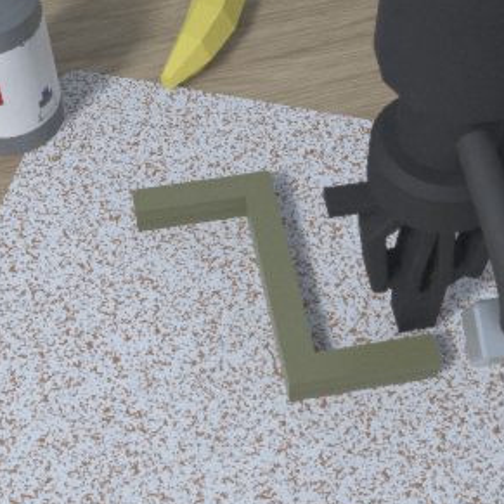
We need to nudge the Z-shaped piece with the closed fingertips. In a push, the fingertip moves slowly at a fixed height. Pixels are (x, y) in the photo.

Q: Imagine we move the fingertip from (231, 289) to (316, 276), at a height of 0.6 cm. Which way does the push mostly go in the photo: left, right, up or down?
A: right

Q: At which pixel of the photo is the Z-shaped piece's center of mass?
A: (278, 280)

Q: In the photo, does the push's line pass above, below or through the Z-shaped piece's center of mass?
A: Through it

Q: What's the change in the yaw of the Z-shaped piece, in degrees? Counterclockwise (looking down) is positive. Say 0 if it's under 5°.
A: 0
